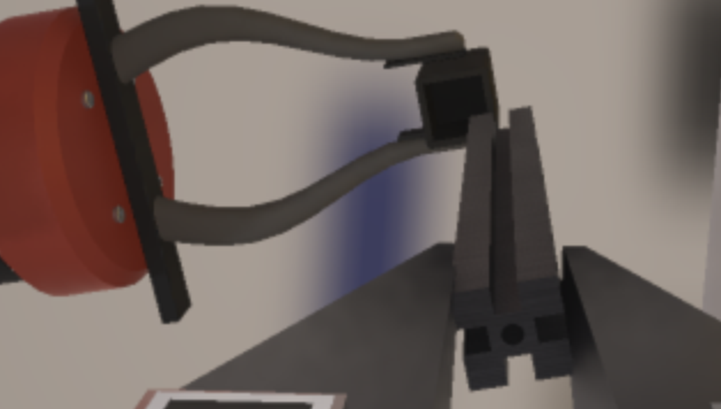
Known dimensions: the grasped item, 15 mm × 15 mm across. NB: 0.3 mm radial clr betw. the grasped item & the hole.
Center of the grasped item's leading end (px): [506, 141]
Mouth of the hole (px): [457, 108]
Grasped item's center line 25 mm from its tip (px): [507, 168]
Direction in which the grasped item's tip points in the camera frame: [0.03, -0.25, 0.97]
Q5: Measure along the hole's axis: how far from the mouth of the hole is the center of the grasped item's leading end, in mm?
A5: Hard to tell when looking along the axis: probably 18 to 46 mm. A look from the side would settle it.
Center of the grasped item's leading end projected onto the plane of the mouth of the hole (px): [505, 119]
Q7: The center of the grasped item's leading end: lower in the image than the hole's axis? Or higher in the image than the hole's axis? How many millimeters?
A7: Lower, 2.8 mm
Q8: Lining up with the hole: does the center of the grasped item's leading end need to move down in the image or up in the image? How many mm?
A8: Up, 2.8 mm
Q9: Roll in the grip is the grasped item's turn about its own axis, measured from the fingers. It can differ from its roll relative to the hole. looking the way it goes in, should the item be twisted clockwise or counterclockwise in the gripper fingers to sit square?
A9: clockwise
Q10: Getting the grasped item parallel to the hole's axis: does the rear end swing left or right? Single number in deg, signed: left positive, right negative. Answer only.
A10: 0
